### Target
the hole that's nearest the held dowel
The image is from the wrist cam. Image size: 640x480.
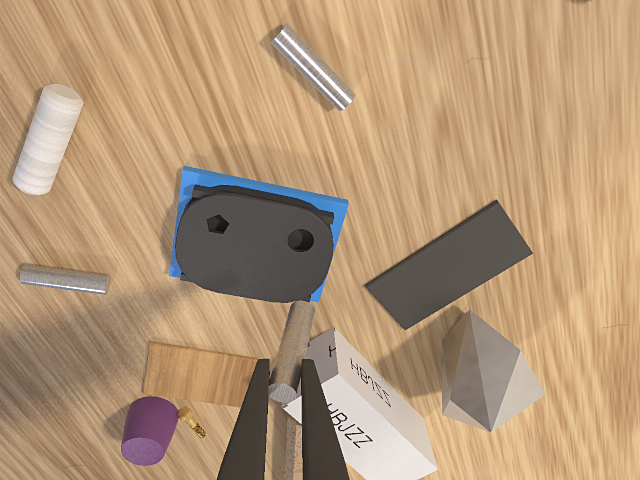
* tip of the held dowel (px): [302, 310]
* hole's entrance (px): [300, 240]
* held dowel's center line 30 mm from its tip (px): [283, 384]
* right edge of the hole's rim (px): [314, 240]
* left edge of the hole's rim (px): [287, 241]
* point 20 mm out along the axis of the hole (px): [301, 268]
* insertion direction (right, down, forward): [-0.04, -0.50, 0.86]
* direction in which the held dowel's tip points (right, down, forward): [0.15, -0.58, 0.80]
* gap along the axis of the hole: 40.1 mm
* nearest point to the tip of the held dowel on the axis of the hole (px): [302, 303]
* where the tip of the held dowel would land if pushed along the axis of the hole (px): [301, 246]
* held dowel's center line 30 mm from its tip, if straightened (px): [304, 377]
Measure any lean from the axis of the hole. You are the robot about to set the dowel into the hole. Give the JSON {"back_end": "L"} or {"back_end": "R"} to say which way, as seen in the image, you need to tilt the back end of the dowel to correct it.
{"back_end": "R"}
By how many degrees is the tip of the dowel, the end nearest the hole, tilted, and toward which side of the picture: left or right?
11° to the right
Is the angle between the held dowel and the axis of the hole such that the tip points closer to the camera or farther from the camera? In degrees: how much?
closer, 6 degrees
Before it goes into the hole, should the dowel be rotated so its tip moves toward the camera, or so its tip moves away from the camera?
It should be rotated so its tip moves away from the camera.
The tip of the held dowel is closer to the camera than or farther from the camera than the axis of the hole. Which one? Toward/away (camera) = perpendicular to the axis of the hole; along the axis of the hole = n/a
farther
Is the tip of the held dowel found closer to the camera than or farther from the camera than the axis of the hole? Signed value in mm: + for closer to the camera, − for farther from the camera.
-2.8
